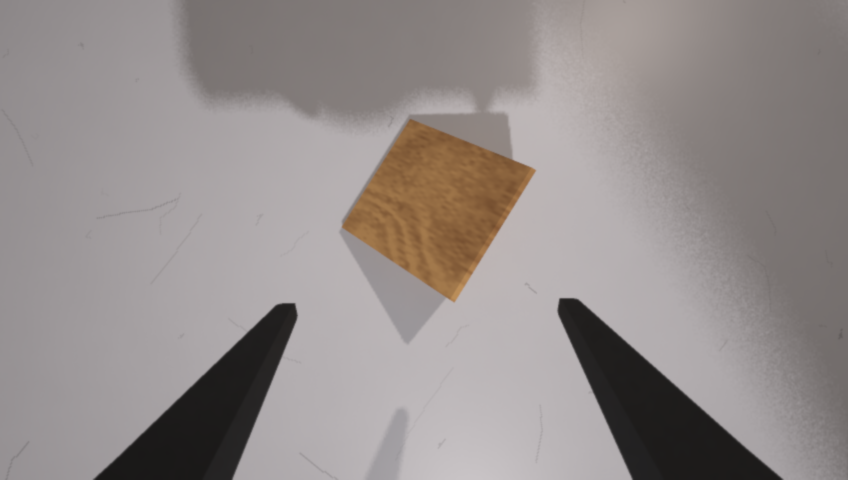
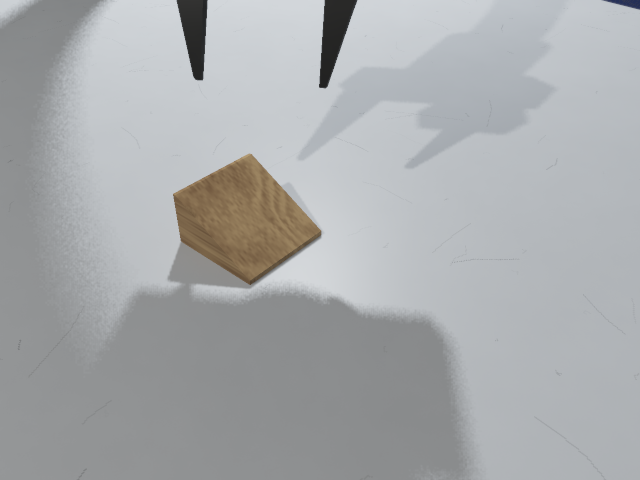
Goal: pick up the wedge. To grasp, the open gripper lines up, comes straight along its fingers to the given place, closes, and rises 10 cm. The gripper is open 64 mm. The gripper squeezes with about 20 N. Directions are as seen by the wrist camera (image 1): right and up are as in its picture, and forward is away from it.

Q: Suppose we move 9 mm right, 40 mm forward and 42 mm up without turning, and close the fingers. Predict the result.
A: The fingers miss it, and close on air.

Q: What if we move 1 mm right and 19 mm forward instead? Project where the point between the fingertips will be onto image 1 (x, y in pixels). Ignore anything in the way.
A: [429, 295]

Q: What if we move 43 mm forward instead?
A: [426, 286]

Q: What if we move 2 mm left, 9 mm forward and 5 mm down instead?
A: [420, 319]

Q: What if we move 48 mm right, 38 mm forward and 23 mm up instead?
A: [567, 219]

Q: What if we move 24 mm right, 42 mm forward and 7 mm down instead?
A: [494, 307]

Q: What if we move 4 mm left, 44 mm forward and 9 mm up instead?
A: [416, 261]

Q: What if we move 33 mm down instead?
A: [427, 442]
